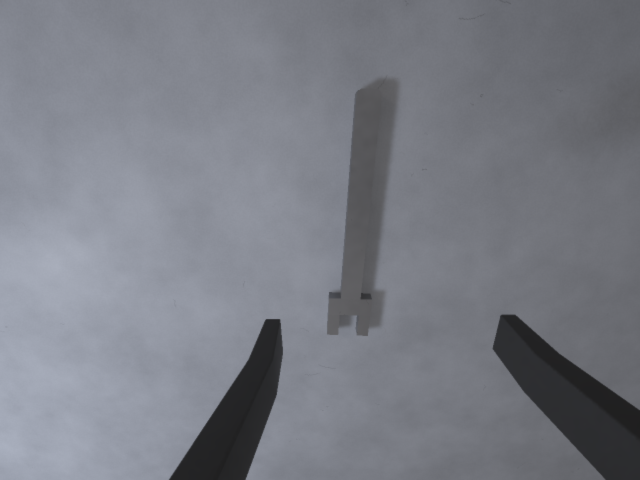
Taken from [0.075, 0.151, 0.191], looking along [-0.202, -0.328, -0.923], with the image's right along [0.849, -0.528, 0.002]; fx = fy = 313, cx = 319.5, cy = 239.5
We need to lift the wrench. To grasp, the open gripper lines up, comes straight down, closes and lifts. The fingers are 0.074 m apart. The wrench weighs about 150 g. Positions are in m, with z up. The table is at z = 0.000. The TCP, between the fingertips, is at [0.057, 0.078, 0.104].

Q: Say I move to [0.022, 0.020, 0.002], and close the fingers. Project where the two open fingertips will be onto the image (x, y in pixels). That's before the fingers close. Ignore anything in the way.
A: [302, 317] and [404, 315]

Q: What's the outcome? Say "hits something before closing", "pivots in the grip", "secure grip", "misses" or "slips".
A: secure grip

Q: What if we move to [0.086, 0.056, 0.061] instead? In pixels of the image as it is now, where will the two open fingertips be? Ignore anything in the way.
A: [367, 281] and [523, 278]

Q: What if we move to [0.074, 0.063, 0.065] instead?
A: [338, 285] and [497, 281]

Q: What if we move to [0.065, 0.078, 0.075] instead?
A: [304, 283] and [477, 279]

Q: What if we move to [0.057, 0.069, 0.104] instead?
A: [295, 353] and [504, 349]
